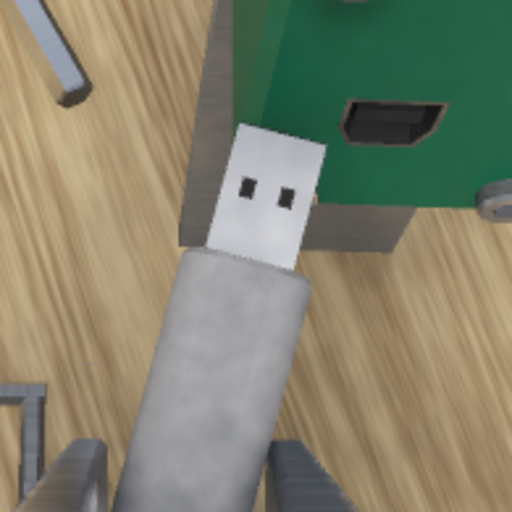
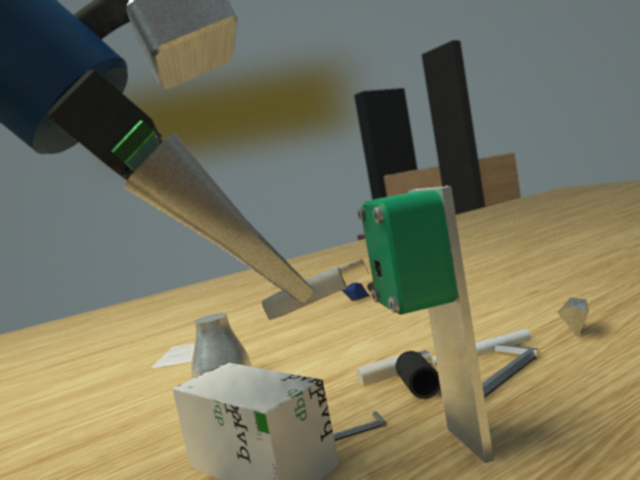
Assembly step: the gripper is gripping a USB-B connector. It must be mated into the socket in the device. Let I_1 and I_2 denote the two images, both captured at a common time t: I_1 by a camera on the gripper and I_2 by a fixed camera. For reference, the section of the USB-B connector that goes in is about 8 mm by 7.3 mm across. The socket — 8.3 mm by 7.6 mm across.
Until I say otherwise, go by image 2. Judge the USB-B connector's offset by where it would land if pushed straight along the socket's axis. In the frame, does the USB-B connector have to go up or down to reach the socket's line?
It has to go down in the frame.
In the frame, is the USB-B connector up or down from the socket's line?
It's up from the line in the frame.
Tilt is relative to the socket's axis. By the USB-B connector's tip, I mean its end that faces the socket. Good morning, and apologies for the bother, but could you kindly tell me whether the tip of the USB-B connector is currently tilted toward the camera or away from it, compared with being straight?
Toward
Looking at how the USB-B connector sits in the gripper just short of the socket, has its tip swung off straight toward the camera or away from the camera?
Its tip has swung 16.6° toward the camera.
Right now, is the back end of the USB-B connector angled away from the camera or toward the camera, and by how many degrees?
Away from the camera, 16.6 degrees
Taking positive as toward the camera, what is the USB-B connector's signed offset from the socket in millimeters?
-10 mm
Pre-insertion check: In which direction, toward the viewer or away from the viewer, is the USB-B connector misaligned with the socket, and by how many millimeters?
Away from the viewer, 10 mm
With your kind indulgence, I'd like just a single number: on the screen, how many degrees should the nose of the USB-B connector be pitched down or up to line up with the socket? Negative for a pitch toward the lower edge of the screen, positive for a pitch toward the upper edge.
-10.9°
